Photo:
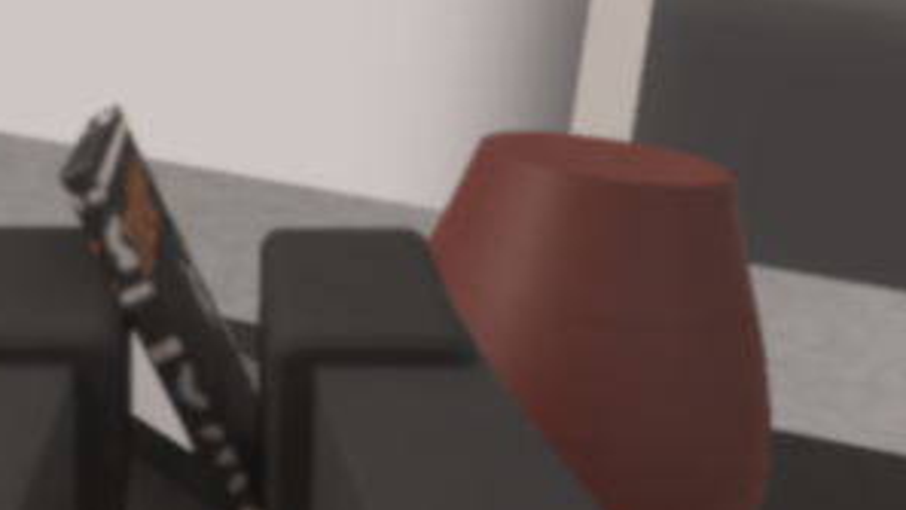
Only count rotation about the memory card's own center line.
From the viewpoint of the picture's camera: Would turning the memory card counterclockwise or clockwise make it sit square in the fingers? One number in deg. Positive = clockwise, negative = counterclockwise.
26
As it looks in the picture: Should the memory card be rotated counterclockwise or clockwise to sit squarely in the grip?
Clockwise
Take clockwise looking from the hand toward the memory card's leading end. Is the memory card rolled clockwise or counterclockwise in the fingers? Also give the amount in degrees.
26 deg counterclockwise
